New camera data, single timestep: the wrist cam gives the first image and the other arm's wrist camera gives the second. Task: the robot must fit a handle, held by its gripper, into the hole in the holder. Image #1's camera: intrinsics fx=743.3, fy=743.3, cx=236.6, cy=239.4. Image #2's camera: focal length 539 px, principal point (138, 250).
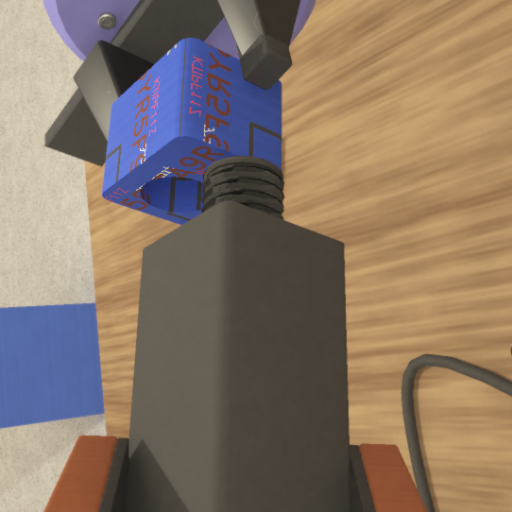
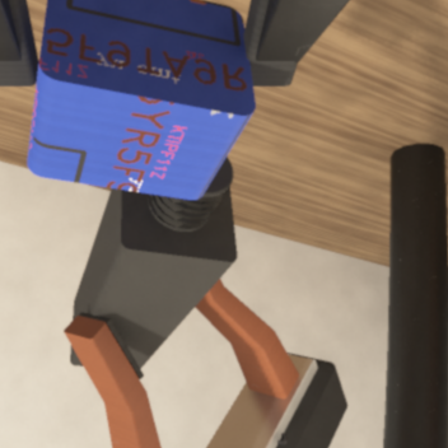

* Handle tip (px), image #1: (243, 175)
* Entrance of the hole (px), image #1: (177, 195)
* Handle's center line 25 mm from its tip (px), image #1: (240, 296)
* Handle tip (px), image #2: (200, 164)
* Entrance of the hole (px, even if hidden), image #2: (96, 130)
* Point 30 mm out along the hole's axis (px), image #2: (73, 212)
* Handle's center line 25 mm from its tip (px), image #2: (166, 226)
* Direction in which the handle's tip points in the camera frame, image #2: [0.25, -0.49, -0.84]
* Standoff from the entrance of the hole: 5 mm
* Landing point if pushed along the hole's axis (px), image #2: (209, 149)
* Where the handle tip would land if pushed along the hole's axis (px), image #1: (244, 152)

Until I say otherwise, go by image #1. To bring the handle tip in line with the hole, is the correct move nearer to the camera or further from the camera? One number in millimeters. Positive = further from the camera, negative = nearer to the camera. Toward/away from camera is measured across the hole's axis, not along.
20

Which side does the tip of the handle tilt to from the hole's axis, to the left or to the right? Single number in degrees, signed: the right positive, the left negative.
0.2

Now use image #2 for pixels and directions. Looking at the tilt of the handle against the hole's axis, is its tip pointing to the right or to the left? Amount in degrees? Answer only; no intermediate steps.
0.1 degrees left

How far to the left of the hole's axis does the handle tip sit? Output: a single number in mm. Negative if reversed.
-22

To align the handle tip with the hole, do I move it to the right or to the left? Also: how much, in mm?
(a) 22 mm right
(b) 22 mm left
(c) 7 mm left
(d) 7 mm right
b
